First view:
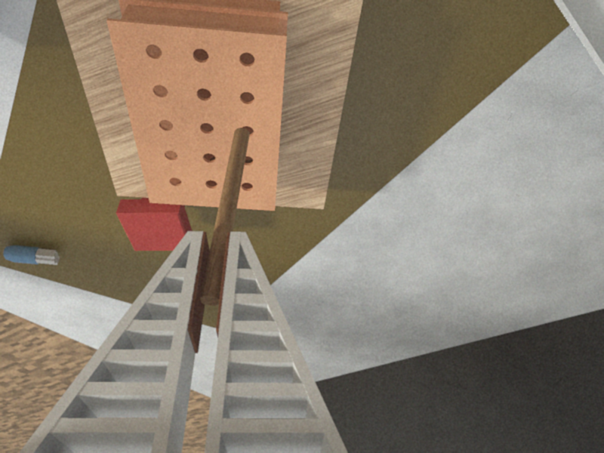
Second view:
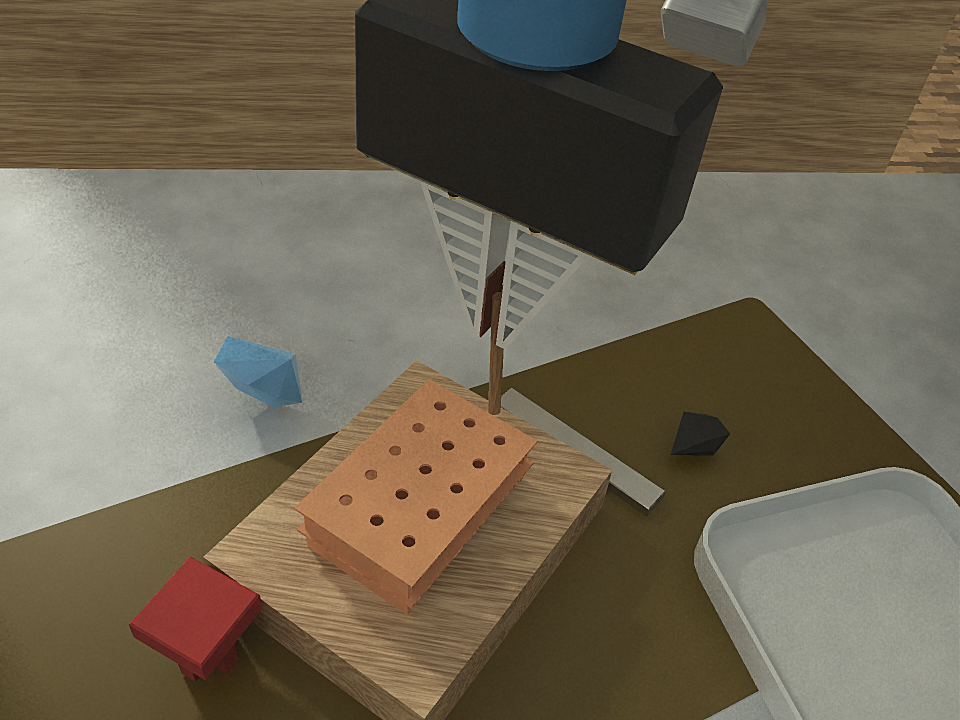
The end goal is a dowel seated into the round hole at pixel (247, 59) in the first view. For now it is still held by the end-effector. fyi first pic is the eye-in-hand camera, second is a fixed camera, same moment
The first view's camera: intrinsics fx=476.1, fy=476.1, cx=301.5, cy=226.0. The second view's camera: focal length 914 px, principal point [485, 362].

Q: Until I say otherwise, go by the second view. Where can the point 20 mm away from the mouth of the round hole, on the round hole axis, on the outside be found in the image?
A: [503, 414]
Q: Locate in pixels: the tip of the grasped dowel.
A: [494, 410]
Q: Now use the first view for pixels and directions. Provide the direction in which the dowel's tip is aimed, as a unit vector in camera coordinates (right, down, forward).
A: [0.05, -0.79, 0.61]
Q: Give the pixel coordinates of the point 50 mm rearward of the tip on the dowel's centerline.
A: [221, 241]
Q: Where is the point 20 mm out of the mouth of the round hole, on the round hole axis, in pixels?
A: [242, 89]
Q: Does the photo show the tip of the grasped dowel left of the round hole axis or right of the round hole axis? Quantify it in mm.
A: right, 2.0 mm
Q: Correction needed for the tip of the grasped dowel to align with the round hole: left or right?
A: left
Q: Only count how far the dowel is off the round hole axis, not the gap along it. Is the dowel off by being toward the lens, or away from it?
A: Away from the lens, 10.4 mm.
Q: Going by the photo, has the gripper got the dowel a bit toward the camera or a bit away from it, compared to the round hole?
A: A bit away from the camera, 10.4 mm.
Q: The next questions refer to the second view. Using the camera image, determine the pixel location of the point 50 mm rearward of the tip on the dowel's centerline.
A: [497, 333]
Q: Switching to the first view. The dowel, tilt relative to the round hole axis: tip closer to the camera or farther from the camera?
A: closer
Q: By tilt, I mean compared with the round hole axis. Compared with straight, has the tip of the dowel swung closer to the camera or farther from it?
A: closer
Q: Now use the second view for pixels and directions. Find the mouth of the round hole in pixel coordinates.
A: [499, 440]
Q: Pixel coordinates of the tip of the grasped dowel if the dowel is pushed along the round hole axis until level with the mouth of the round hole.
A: [488, 454]
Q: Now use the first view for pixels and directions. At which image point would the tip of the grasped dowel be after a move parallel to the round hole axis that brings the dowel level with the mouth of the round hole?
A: [248, 82]
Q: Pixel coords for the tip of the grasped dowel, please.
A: [241, 133]
